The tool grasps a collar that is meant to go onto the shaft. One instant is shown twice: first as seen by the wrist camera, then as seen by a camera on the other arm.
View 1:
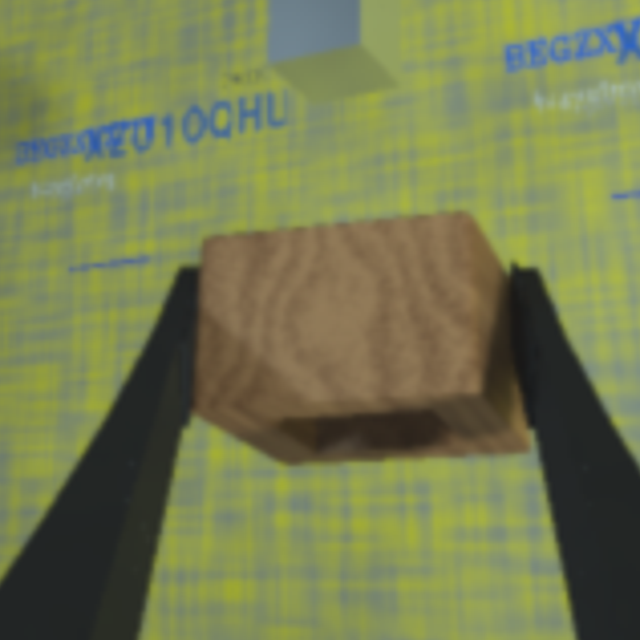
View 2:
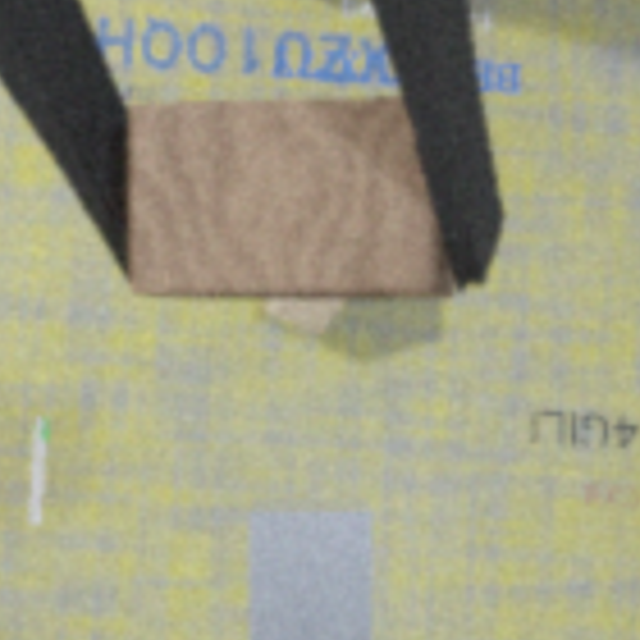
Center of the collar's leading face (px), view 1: (369, 268)
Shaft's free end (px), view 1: (335, 75)
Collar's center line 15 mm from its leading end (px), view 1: (369, 390)
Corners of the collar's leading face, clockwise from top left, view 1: (197, 236), (470, 209), (523, 296), (288, 315)
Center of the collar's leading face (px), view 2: (304, 297)
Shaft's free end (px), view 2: (310, 505)
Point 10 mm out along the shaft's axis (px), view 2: (310, 414)
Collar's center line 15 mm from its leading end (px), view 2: (304, 165)
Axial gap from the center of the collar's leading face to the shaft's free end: 0.023 m
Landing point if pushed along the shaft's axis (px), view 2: (304, 496)
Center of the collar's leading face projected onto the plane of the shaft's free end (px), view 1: (369, 102)
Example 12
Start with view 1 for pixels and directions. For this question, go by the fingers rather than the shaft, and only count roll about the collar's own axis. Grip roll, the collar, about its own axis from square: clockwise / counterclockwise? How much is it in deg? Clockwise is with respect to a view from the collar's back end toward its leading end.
Counterclockwise, 16.5°
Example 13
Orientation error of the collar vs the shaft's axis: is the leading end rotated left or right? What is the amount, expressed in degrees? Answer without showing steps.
0.0°
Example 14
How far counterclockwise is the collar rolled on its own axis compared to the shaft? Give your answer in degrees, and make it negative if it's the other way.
-8.4
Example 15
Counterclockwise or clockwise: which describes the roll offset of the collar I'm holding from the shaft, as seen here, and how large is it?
Clockwise, 8.4°.
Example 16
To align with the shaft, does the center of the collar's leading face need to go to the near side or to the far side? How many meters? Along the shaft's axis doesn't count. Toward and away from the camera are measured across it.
Near side, 0.008 m
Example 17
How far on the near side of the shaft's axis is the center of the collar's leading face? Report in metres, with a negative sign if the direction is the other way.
-0.008
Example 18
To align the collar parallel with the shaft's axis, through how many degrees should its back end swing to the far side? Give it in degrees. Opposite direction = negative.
0.0
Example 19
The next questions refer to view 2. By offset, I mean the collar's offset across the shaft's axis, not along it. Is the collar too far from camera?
Yes
